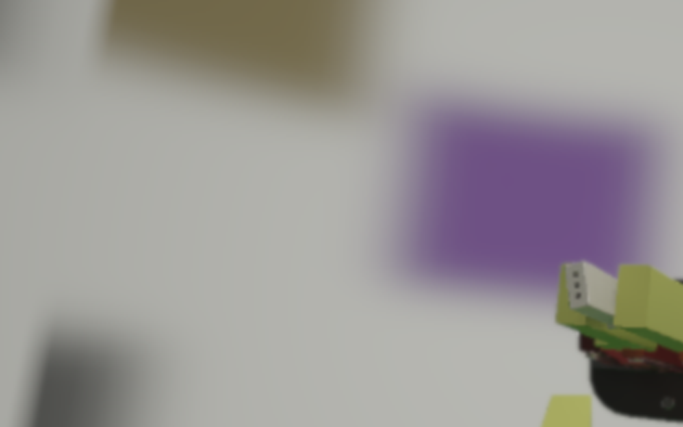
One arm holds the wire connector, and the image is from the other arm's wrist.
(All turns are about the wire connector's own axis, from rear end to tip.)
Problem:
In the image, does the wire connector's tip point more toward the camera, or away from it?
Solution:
toward
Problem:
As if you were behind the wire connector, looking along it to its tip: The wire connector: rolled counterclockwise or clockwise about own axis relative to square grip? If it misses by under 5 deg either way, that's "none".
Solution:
clockwise
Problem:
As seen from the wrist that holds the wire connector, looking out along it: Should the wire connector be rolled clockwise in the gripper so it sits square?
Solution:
no
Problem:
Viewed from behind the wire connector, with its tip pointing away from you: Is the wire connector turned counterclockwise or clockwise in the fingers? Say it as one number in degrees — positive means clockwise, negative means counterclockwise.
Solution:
14
